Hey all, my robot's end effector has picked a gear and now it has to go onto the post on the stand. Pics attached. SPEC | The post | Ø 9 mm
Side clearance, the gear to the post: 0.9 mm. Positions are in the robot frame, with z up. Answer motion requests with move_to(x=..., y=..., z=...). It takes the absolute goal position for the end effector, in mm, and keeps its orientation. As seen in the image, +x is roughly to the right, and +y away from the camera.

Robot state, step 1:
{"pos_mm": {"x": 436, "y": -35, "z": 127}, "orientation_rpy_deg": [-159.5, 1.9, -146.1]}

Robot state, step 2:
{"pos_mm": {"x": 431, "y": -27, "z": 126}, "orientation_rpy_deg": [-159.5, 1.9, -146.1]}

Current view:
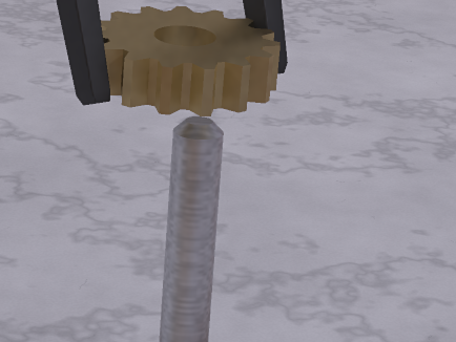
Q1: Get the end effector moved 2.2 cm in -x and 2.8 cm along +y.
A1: move_to(x=409, y=1, z=126)

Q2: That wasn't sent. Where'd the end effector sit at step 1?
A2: {"x": 436, "y": -35, "z": 127}

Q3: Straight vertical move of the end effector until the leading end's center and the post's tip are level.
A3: move_to(x=431, y=-27, z=117)
